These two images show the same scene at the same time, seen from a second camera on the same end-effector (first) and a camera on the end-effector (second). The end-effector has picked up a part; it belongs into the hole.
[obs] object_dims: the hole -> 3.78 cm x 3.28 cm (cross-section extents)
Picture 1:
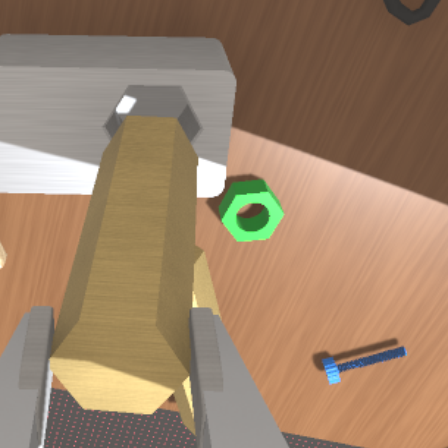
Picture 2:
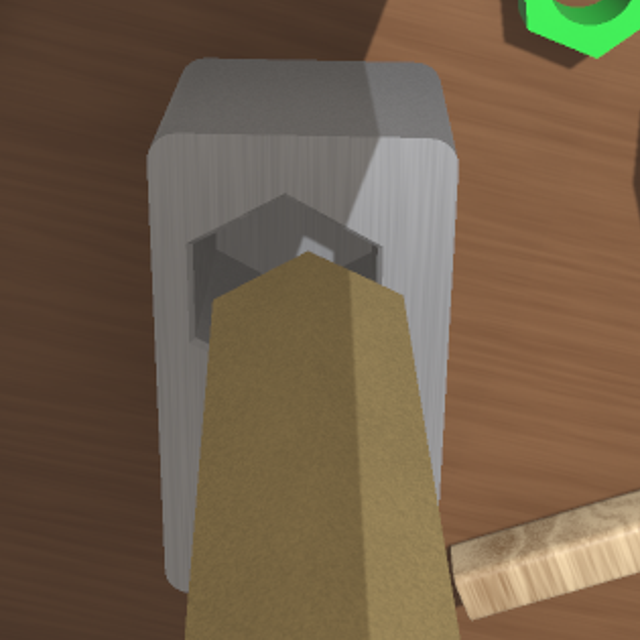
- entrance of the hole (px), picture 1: (152, 128)
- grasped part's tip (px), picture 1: (150, 154)
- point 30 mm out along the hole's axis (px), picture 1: (155, 161)
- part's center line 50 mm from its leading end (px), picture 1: (139, 227)
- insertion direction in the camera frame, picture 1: [0.02, -0.57, 0.82]
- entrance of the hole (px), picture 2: (284, 295)
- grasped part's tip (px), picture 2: (309, 342)
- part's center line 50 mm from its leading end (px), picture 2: (317, 568)
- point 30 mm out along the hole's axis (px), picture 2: (275, 387)
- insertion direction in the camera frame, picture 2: [-0.01, -0.37, 0.93]
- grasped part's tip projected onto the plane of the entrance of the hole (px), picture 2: (311, 302)
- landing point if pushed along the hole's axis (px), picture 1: (149, 139)

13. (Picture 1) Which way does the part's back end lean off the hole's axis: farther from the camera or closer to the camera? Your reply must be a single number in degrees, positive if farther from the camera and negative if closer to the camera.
3

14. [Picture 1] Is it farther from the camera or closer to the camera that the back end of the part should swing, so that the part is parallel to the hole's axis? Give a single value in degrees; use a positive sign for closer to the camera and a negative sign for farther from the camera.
3

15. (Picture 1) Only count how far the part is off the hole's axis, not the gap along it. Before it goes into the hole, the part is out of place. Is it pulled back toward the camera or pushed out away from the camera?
Pushed out

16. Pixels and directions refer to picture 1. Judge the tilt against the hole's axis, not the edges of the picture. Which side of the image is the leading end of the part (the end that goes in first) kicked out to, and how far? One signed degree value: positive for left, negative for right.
-6°

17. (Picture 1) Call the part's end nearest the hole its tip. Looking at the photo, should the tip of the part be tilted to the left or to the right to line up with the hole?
To the left.

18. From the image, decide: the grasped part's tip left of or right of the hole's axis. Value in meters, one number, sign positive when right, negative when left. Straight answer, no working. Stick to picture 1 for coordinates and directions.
-0.0017

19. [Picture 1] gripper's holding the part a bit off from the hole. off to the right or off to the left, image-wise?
to the left

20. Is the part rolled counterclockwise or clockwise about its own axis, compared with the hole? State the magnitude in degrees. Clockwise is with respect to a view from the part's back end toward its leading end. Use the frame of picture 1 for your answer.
counterclockwise, 1°

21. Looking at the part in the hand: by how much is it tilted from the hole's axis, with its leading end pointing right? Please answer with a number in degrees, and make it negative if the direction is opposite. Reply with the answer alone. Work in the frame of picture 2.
-4

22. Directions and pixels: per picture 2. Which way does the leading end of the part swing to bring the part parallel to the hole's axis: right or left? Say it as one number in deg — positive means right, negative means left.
4

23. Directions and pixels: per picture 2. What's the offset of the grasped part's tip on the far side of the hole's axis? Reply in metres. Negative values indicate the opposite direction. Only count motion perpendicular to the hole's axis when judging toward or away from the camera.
0.0008
